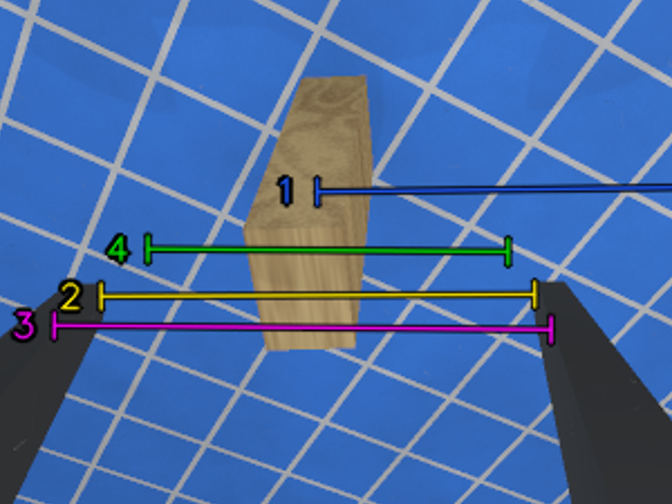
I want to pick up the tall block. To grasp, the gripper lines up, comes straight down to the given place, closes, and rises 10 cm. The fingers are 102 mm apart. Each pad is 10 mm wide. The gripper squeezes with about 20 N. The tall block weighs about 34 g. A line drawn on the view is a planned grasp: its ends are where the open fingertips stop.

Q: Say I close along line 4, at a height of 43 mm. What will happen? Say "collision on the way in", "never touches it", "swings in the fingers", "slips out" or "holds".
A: holds
